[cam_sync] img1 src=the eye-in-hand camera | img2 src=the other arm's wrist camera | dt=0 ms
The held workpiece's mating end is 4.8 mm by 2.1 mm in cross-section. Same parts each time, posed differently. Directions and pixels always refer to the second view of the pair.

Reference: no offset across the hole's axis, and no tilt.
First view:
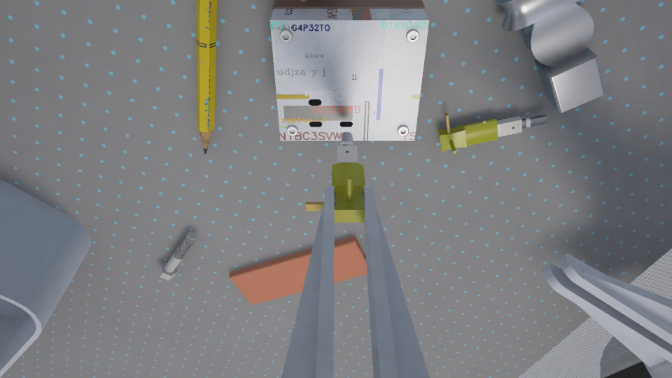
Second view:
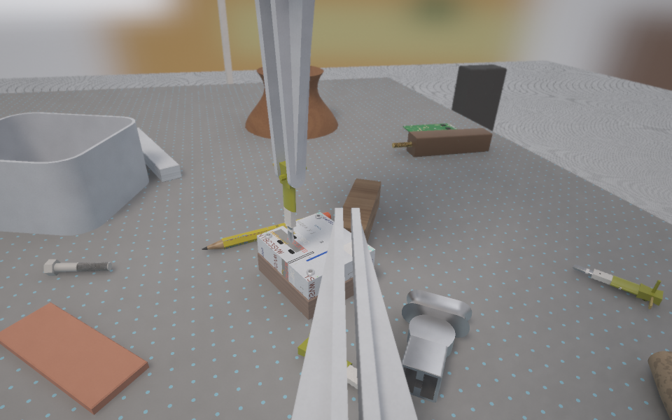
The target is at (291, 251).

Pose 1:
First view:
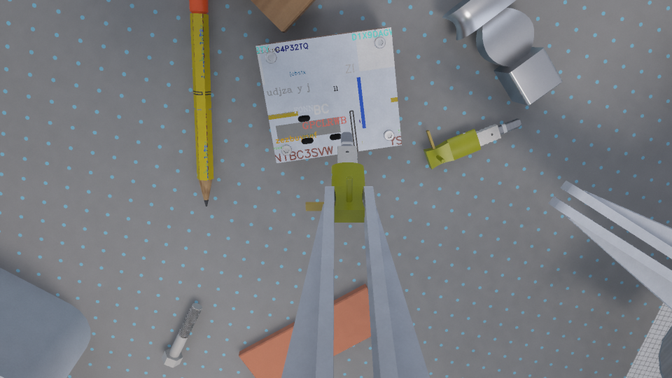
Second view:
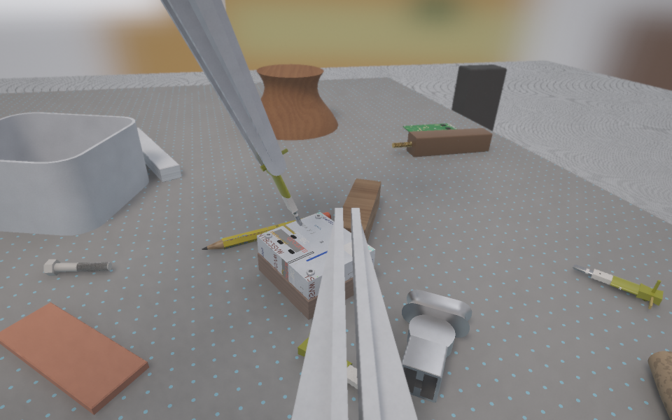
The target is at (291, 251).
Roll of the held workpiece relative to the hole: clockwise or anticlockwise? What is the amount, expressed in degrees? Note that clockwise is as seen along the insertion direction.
7° clockwise
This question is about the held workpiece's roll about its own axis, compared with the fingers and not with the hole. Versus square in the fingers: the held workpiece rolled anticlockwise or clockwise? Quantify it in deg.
0°
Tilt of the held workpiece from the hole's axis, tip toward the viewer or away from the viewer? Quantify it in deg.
6° away
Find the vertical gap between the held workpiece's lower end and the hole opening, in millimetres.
19.7

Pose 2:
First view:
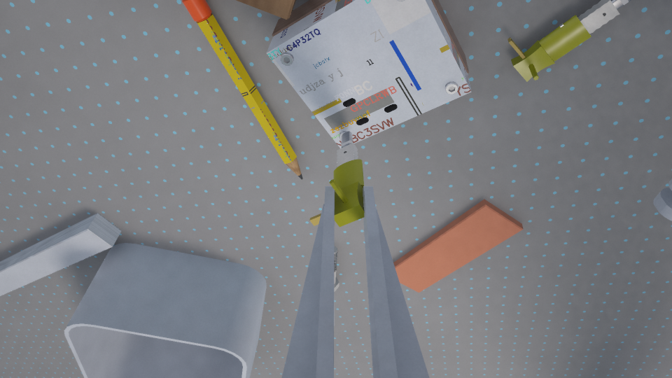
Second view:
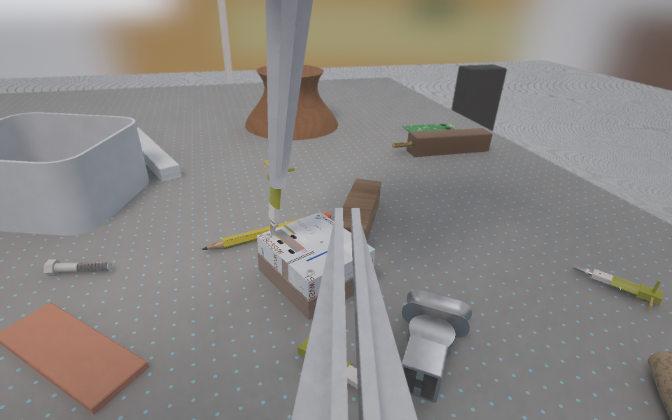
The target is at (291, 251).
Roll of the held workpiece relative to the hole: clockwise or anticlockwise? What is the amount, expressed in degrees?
4° clockwise
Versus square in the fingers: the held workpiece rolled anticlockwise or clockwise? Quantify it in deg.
29° anticlockwise
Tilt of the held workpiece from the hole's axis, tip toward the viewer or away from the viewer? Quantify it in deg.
6° away
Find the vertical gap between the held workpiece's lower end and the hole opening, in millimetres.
2.4
